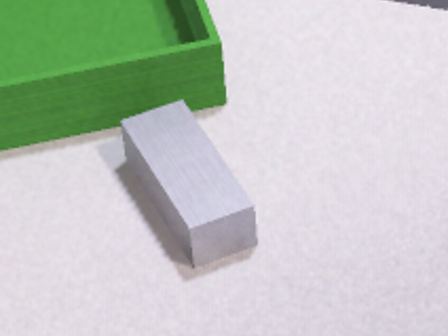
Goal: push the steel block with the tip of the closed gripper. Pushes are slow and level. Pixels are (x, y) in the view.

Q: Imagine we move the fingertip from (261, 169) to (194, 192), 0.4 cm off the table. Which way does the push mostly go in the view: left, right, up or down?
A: left

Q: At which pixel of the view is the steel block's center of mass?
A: (188, 182)

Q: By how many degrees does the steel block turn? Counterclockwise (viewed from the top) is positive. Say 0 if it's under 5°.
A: 0
